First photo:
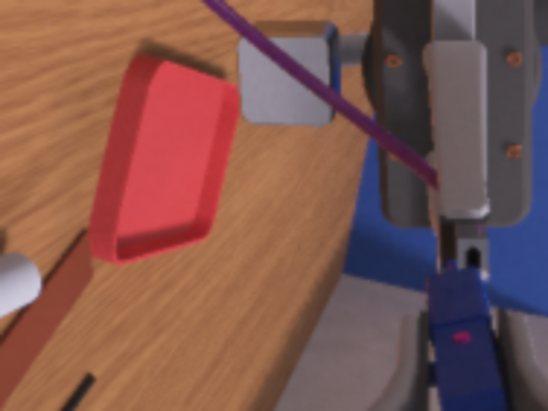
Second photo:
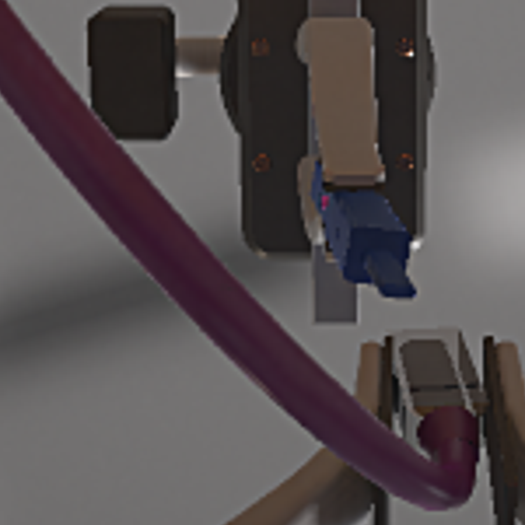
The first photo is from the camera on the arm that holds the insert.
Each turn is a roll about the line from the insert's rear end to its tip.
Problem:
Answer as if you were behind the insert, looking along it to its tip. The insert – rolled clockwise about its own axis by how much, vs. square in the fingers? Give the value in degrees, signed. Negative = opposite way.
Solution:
-10.6
